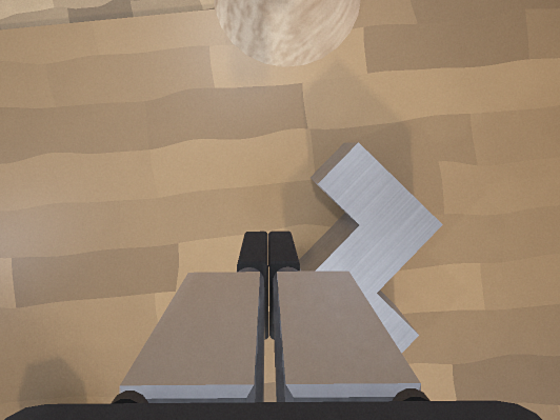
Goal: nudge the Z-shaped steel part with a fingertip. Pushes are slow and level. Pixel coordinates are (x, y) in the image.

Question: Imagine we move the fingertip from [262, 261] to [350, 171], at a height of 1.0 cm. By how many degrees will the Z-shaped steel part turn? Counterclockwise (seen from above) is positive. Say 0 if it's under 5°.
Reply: -29
